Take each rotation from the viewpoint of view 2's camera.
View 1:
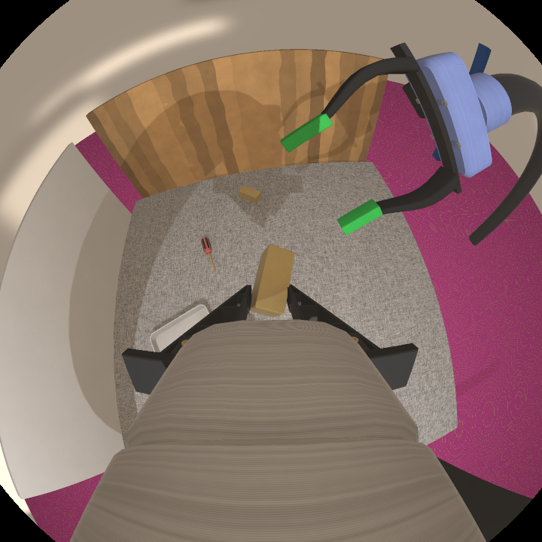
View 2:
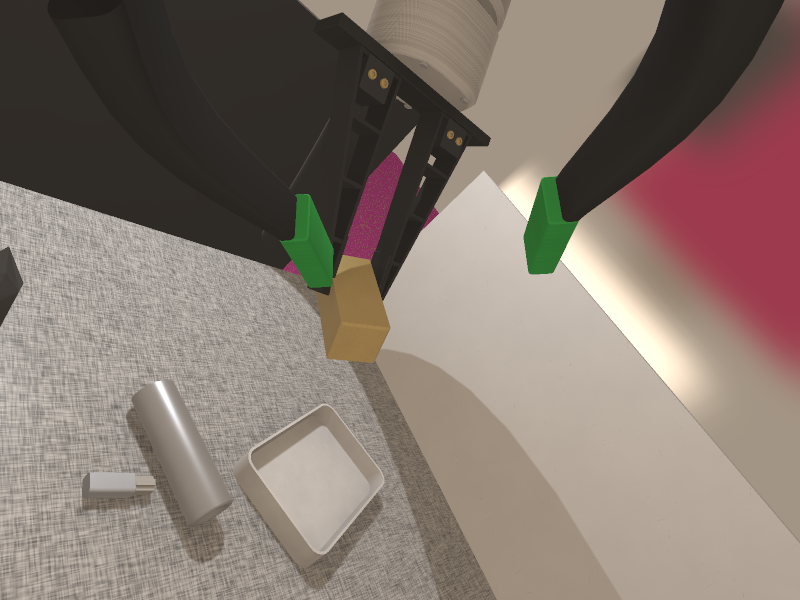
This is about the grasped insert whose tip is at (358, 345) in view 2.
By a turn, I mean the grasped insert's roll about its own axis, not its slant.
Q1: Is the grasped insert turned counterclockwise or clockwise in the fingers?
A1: Counterclockwise
